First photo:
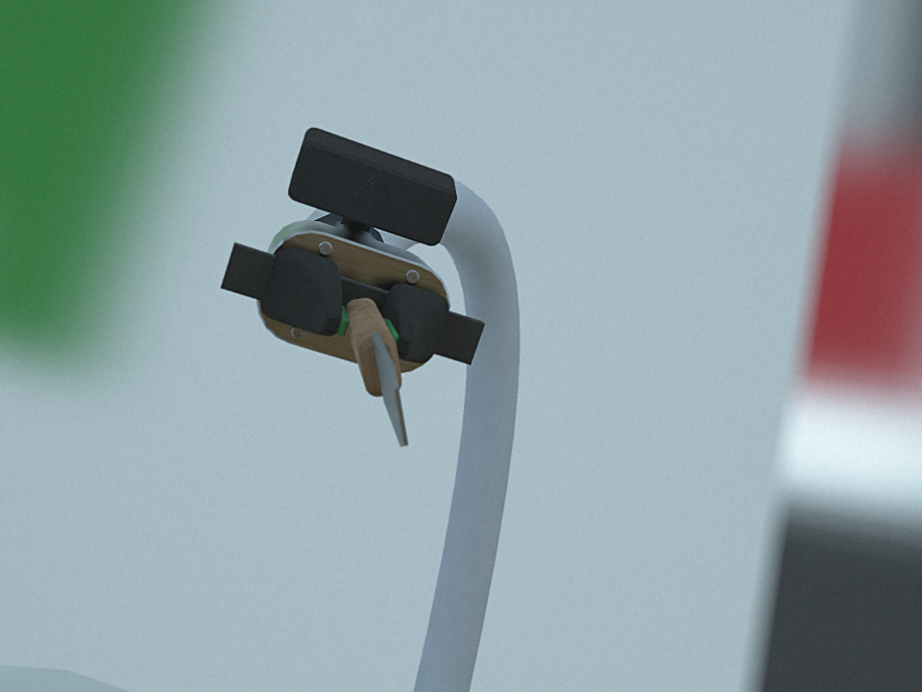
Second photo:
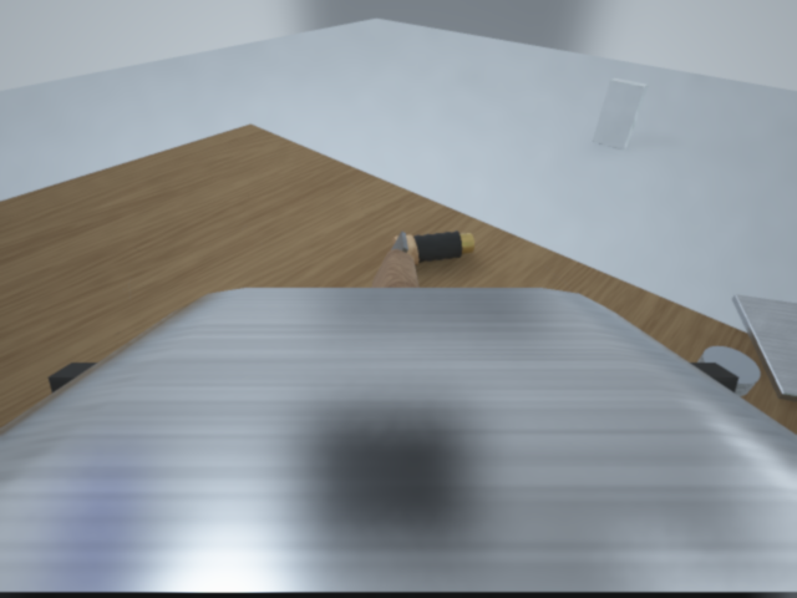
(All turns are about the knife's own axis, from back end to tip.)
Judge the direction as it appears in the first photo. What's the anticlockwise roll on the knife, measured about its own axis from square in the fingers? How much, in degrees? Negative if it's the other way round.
28
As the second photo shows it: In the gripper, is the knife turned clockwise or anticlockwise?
Clockwise
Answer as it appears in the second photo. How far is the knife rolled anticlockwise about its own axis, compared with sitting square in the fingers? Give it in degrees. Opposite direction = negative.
-28
